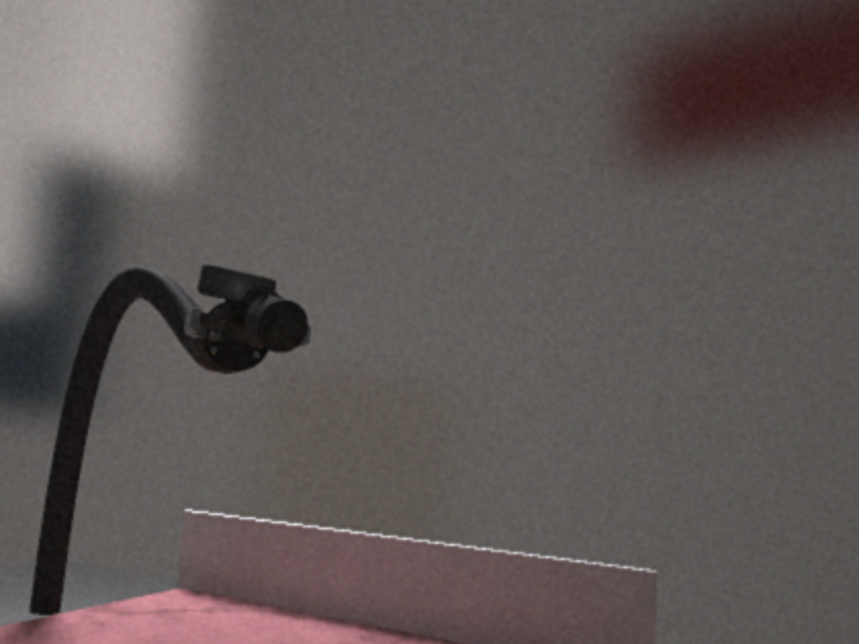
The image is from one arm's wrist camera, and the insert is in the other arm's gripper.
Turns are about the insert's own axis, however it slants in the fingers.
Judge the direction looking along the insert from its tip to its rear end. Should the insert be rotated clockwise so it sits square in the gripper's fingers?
No
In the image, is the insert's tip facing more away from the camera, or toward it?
Toward
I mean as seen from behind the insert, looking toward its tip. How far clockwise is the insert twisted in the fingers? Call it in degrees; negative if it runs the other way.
-31.1
